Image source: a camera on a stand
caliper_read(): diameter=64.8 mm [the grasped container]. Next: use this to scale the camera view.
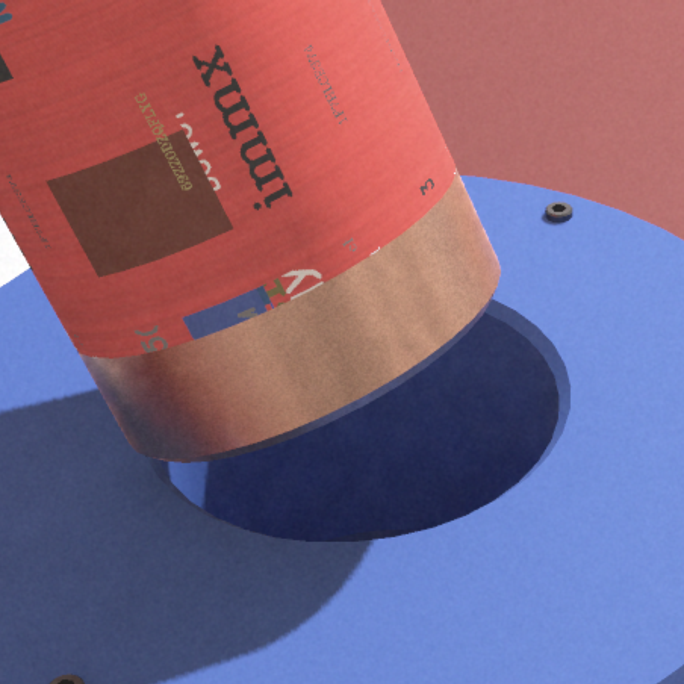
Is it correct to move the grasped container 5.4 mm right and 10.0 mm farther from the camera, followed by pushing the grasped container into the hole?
Not yet. Tilt the grasped container's rear end 19° right and 17° closer to the camera, pivoting on its lower end. Then make that move, and push it straight in.
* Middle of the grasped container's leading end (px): x=319, y=357
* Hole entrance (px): x=357, y=397
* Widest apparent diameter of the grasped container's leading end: 382 px
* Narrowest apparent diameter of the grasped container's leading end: 115 px
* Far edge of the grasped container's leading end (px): x=331, y=294
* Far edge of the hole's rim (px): x=343, y=284
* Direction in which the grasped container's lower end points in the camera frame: [0.37, 0.85, 0.37]
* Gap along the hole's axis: 16.7 mm
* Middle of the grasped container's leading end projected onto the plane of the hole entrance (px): x=329, y=438
